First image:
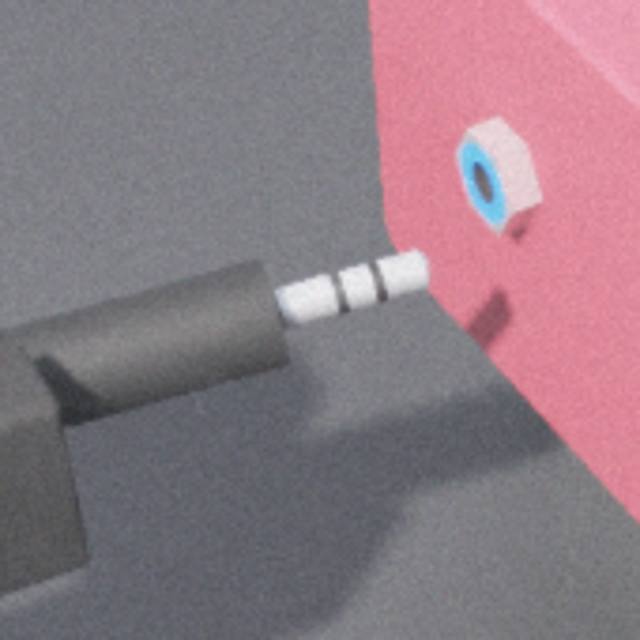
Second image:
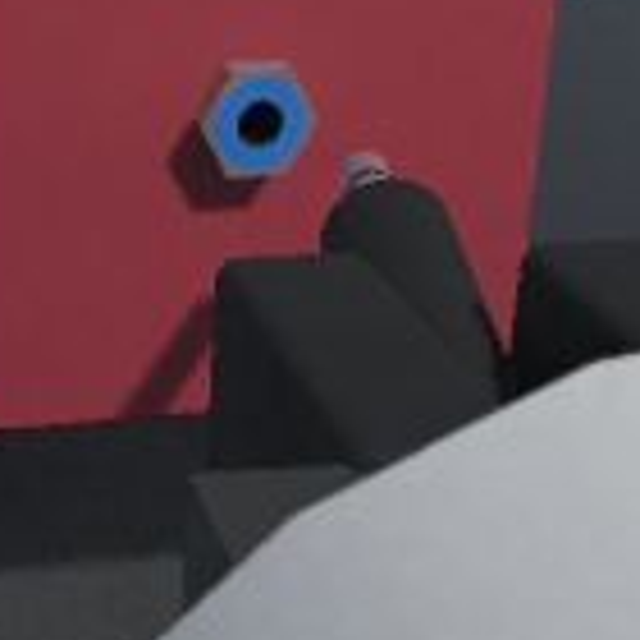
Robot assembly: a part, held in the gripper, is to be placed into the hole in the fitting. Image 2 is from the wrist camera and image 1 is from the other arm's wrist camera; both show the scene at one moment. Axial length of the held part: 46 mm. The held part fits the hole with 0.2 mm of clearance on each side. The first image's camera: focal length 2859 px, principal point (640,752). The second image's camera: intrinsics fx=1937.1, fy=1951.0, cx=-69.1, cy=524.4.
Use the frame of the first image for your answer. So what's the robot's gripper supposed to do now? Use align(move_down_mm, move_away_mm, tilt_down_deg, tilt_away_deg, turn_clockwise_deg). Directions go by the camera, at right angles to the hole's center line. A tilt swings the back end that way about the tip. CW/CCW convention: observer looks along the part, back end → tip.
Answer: align(-5.1, 2.9, 6, -14, 0)
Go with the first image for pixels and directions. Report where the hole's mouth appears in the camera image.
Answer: (483,183)
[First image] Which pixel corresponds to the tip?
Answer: (428,268)
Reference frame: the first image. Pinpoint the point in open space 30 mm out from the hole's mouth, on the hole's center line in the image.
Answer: (179,301)
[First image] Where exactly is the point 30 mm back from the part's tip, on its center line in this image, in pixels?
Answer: (93,362)
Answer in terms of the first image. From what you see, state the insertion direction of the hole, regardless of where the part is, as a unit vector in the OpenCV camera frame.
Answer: [0.84, -0.41, 0.36]
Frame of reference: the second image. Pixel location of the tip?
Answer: (363,170)
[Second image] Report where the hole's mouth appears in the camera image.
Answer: (260,124)
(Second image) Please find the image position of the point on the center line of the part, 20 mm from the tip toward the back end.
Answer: (396,274)
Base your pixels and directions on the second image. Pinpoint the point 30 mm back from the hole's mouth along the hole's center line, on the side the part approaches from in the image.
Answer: (401,233)
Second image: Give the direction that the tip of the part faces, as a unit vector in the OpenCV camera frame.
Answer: [0.07, -0.51, 0.85]
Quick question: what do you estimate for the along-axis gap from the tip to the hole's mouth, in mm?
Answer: 8.9 mm
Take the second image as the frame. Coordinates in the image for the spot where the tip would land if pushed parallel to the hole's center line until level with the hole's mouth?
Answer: (323,141)
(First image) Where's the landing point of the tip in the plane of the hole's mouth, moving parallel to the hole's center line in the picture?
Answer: (516,233)
